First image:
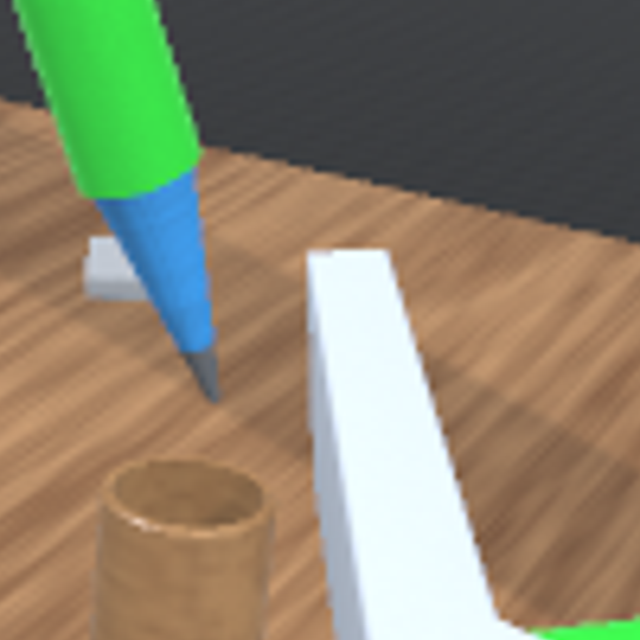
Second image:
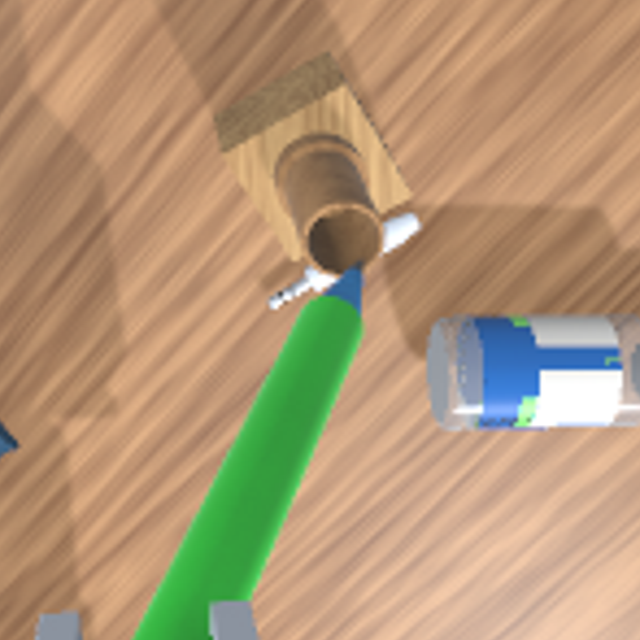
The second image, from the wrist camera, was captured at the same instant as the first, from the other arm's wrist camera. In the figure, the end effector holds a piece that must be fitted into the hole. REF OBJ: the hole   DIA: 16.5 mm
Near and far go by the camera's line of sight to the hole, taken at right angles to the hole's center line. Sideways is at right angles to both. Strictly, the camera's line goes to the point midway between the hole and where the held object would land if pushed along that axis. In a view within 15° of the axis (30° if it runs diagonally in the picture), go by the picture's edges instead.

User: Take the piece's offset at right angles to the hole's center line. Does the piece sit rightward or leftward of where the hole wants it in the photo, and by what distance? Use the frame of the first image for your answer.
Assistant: Rightward, 1.8 mm
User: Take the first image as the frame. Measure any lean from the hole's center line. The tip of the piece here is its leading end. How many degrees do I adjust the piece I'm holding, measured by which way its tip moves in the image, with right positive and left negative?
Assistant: -20°
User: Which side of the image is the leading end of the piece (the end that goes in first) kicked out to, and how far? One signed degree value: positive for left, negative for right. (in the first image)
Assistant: -20°
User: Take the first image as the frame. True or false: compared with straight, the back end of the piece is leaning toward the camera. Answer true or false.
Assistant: true
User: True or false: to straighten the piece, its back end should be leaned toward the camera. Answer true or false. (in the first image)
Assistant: false
